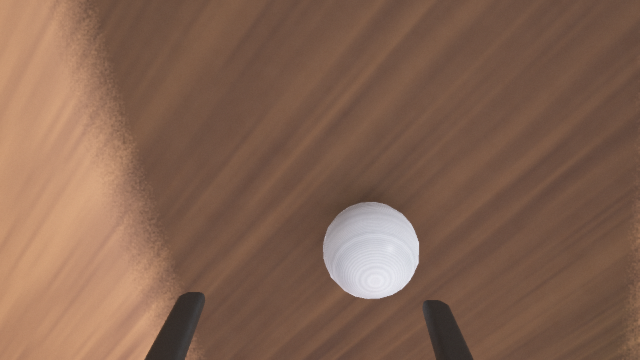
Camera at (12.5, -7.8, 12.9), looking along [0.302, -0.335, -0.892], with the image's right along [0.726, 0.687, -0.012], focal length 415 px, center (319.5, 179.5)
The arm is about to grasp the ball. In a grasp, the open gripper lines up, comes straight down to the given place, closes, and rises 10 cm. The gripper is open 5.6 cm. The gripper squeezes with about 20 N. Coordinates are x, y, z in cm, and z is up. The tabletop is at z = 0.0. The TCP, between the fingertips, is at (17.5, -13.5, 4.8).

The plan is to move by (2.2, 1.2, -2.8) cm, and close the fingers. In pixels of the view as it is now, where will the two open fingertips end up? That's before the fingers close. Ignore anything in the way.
(304, 253) and (477, 259)

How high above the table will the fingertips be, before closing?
1.9 cm

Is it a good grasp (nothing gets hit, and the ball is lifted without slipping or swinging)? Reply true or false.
true
